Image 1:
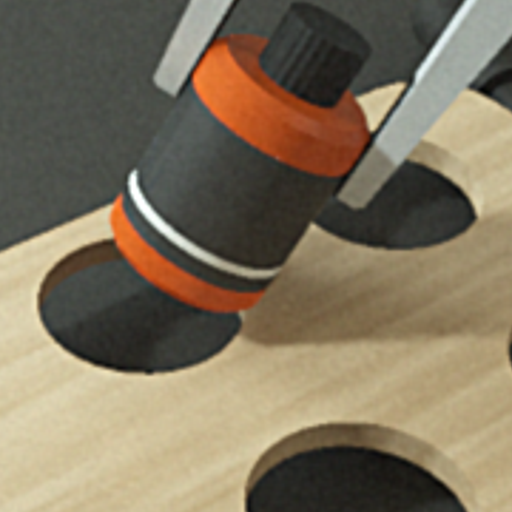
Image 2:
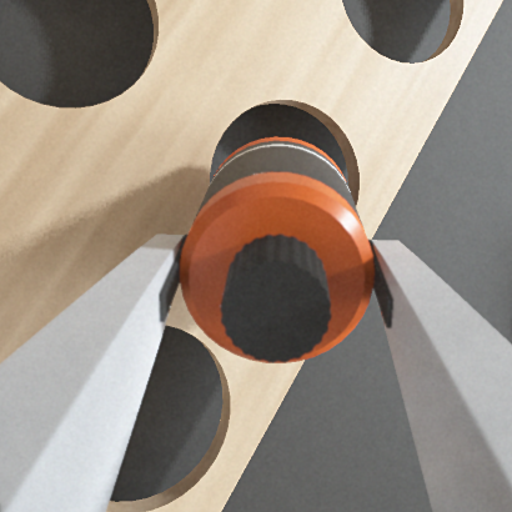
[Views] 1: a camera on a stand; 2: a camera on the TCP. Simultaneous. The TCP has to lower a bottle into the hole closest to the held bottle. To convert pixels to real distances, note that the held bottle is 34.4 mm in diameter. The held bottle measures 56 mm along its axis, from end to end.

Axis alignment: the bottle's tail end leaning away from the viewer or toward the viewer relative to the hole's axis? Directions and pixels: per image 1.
Away
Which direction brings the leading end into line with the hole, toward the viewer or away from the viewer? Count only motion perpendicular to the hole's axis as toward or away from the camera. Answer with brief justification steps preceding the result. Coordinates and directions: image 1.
Image 1: leading end at (180, 261), hole at (141, 302)
Image 2: leading end at (278, 205), hole at (288, 180)
Let g be the gap along the axis, d the offset away from image 1's camera, and s the offset to the right in image 1
s ≈ 7.4 mm
In image 1 it looks 8.4 mm out along the axis: 0.75 g + 0.66 d - 0.01 s = 8.4
In image 2 it looks 5.7 mm across the axis (down is positive): 0.98 d + 0.18 s = 5.7
Solving: g = 7.4 mm, d = 4.5 mm
Final answer: Toward
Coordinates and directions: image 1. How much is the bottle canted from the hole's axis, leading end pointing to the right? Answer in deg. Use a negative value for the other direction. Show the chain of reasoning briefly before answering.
Leading end at (180, 261)
50 mm back along its center line: (314, 55)
If it were straight, that would be at (195, 48)
The difference has a component of 122.0 px to the right
At about 5.53 px/mm, that's 122.0 / 5.53 = 22.1 mm
Its tail end leans asin(22.1 / 50) = 26° that way, so its leading end points to the left
Final answer: -26
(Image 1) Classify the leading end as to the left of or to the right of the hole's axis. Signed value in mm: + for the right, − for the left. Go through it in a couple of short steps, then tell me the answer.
Leading end at (180, 261), hole at (141, 302)
Gap along the axis ≈ 7.4 mm
Pushed straight in, it lands at (178, 289)
Its miss has a component of 36.9 px to the right
Scale that way ≈ 4.97 px/mm
Offset = 36.9 / 4.97 = 7.4 mm
Final answer: 7.4
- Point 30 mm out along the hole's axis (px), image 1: (146, 183)
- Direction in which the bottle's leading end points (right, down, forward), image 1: [-0.45, 0.74, 0.49]
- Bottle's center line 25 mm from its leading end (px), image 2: (277, 241)
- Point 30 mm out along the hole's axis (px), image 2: (343, 173)
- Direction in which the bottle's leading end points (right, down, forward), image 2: [0.00, -0.23, 0.97]
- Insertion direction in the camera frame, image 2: [-0.38, 0.07, 0.92]
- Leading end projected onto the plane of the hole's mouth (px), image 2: (267, 205)
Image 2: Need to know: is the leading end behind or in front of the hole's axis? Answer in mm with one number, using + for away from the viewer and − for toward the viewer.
-6.2
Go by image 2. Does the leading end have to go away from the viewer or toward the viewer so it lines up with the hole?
Away
